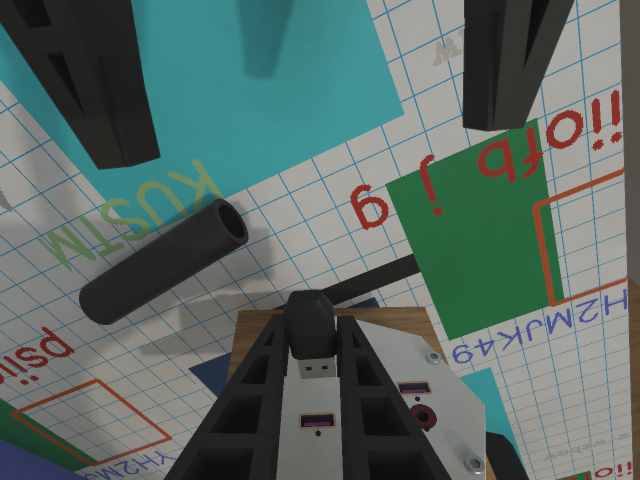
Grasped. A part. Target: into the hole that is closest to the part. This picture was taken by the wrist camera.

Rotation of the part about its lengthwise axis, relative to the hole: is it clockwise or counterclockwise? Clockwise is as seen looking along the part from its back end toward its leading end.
Clockwise
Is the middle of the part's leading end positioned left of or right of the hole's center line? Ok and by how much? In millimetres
Left, 0.2 mm
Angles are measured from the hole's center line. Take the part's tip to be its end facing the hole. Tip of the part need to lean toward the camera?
Yes
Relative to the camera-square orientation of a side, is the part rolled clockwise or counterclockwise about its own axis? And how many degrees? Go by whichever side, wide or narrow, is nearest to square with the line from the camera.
Clockwise, 8°
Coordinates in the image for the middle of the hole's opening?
x=317, y=420
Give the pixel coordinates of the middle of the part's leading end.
x=318, y=372
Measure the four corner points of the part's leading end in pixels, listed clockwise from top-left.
x=301, y=368, x=335, y=366, x=336, y=377, x=300, y=379
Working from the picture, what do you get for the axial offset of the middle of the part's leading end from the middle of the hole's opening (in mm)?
25.8 mm
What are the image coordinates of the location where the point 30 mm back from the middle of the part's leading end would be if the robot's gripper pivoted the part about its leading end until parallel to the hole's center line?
x=320, y=306
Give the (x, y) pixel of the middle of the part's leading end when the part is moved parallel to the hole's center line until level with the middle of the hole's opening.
x=316, y=418
